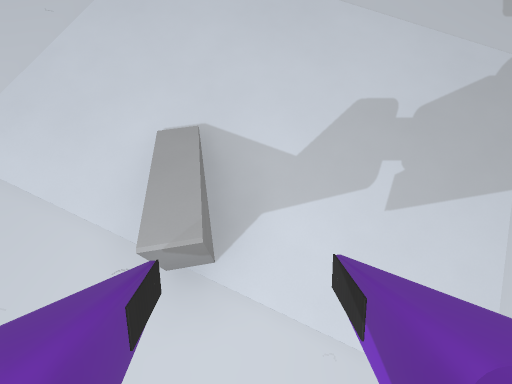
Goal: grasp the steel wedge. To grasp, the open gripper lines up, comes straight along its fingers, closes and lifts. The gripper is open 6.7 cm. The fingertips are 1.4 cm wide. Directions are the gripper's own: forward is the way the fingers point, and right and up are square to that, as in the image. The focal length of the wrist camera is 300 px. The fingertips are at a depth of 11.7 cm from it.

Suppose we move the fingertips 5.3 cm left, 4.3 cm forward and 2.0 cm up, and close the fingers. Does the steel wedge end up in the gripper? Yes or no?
No

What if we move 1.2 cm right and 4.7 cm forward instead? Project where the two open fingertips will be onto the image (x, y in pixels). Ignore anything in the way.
(205, 233) and (328, 230)
